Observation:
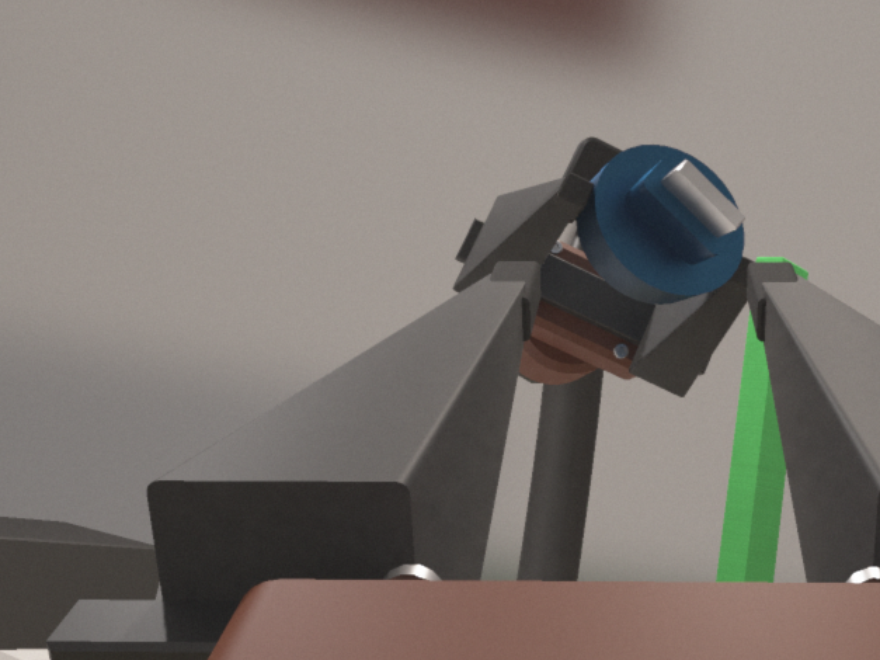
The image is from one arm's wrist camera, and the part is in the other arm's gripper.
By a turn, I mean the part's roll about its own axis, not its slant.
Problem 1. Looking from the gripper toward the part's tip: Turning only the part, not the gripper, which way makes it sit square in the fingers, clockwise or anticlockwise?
Clockwise
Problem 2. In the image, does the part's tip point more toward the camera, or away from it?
Toward
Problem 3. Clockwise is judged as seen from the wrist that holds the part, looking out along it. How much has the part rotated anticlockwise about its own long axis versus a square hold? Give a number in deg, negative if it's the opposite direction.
+19
